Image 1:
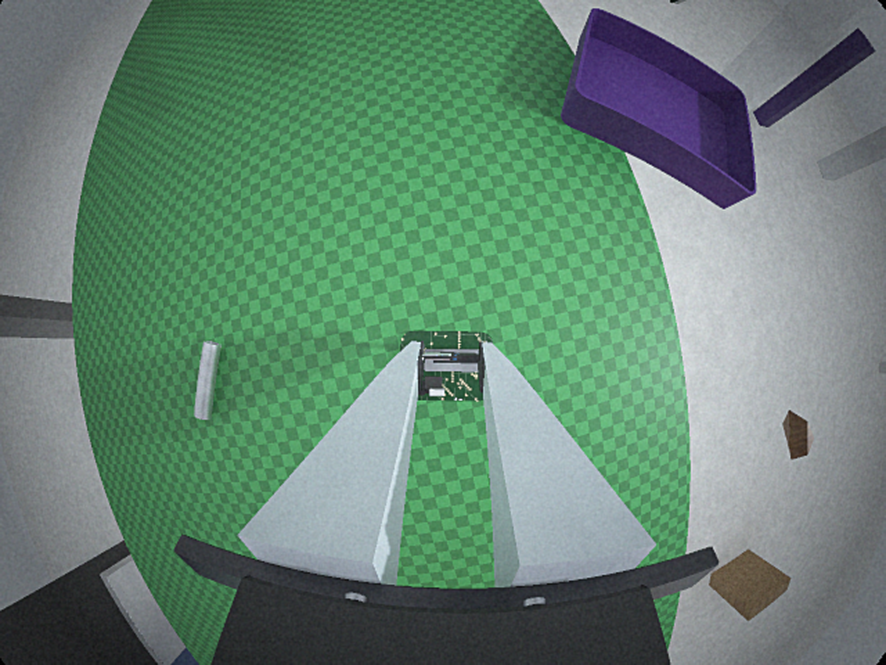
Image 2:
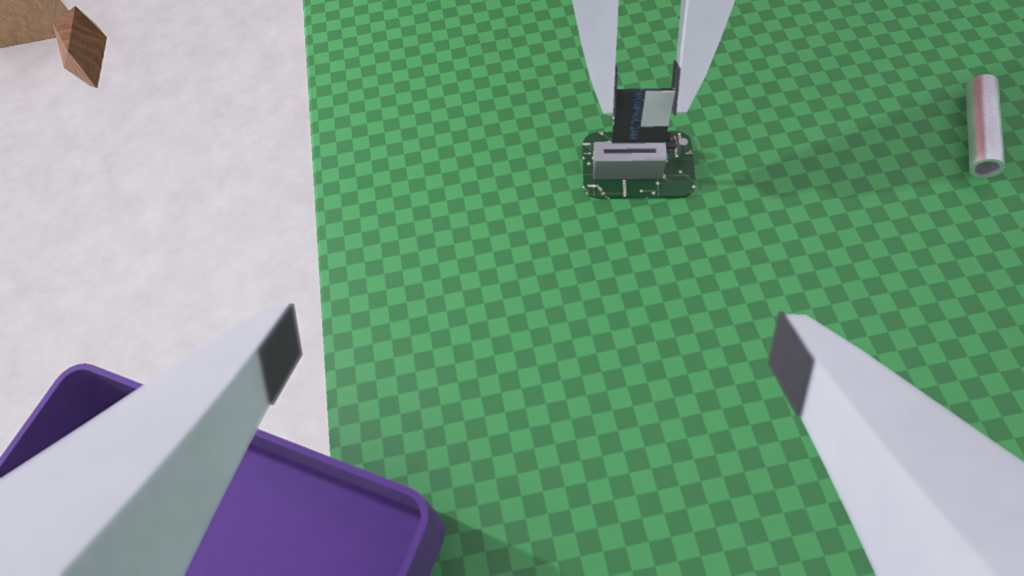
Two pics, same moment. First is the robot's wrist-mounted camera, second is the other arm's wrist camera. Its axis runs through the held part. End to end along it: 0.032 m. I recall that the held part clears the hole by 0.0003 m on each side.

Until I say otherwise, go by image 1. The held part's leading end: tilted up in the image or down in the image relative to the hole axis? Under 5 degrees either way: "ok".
ok
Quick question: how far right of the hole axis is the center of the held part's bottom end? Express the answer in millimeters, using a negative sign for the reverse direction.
-2.6
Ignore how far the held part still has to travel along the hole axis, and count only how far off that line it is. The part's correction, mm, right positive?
2.6 mm
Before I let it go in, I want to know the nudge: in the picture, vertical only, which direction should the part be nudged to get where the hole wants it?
Down
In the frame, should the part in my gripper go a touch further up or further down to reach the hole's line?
down
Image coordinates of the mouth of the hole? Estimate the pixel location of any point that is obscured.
(455, 360)
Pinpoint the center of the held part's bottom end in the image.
(451, 354)
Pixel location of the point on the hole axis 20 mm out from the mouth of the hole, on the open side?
(456, 363)
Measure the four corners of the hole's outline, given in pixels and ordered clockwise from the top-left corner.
(433, 357), (478, 358), (478, 363), (432, 362)
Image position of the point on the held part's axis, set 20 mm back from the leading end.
(451, 356)
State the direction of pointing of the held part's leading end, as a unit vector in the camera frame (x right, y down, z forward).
[0.03, 0.02, 1.00]
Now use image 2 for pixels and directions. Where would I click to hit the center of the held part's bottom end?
(638, 141)
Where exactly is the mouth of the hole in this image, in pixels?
(630, 150)
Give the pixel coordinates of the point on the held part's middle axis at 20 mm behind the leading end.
(642, 110)
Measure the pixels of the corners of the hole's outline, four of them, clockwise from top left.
(603, 149), (656, 148), (656, 152), (603, 153)
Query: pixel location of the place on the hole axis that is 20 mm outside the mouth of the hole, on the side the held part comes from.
(633, 121)
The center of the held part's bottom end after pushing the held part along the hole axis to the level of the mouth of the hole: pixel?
(636, 157)
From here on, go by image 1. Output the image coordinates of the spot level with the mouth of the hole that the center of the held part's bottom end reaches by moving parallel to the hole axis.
(451, 353)
